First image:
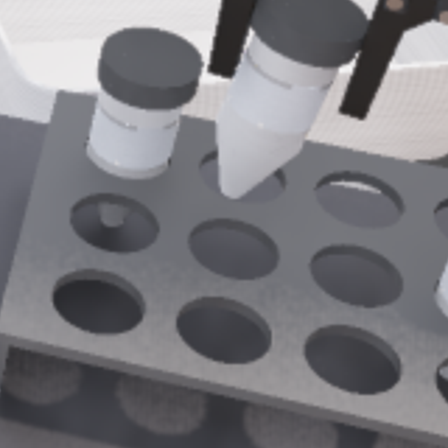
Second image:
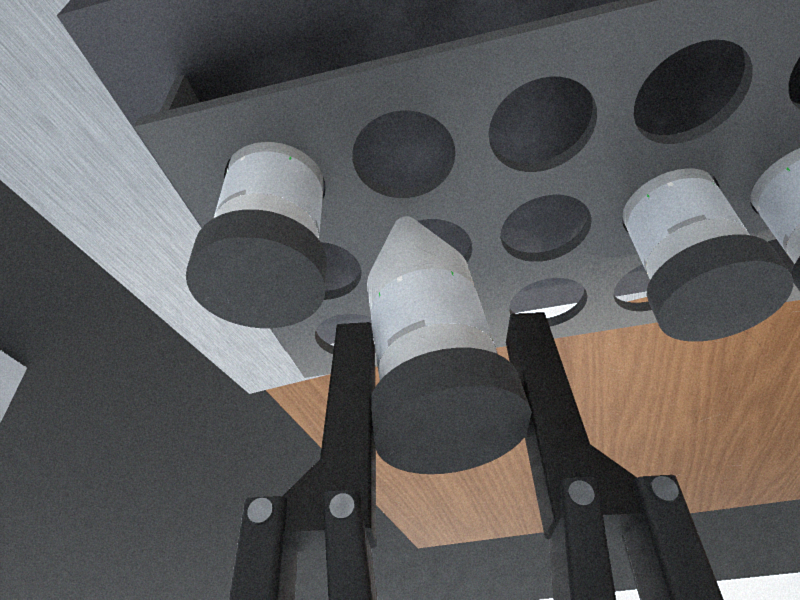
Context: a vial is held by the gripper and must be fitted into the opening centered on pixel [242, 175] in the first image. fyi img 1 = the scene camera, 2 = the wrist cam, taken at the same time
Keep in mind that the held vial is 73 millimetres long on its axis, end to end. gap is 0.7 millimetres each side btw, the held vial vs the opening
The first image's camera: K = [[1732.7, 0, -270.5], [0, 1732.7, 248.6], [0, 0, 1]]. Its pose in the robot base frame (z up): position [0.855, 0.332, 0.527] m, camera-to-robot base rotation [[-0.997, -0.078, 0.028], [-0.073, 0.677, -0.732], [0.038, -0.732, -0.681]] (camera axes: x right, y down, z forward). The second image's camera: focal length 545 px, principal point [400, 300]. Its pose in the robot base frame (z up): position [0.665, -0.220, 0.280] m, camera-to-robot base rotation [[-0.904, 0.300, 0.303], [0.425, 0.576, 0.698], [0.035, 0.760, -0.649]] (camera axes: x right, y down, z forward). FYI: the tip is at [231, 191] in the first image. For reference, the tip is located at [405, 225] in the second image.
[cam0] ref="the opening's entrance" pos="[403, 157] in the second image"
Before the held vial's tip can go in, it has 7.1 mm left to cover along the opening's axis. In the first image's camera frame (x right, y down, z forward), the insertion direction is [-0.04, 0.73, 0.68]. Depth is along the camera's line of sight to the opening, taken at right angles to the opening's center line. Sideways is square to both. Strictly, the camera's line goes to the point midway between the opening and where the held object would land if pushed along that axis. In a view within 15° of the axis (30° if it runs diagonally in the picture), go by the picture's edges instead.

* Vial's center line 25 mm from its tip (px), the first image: [258, 133]
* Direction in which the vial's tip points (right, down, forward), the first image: [-0.16, 0.74, 0.66]
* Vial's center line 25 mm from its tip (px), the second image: [418, 280]
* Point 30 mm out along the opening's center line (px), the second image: [408, 228]
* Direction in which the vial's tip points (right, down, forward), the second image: [-0.13, -0.70, 0.70]
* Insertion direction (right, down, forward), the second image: [-0.04, -0.76, 0.65]
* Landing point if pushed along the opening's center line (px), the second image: [404, 210]
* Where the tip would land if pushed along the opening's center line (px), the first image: [226, 207]

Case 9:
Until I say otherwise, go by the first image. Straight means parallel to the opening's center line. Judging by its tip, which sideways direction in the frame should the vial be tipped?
Right

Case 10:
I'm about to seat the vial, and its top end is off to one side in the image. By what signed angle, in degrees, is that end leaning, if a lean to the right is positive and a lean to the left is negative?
6°

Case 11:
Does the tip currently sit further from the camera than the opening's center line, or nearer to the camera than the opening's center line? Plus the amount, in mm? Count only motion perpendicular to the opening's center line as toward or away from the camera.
20 mm nearer

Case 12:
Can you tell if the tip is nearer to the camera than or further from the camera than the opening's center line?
Nearer

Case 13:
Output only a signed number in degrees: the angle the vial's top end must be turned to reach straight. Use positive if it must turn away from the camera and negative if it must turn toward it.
-4

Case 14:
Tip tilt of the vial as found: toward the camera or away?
As found, the tip is tilted 4° toward the camera.

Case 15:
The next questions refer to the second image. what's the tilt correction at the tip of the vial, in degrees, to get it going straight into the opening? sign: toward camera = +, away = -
+4°

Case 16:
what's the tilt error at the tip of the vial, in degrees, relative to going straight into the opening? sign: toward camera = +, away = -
-4°

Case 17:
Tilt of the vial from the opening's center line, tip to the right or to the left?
Left

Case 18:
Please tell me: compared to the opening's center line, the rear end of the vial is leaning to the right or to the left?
Right
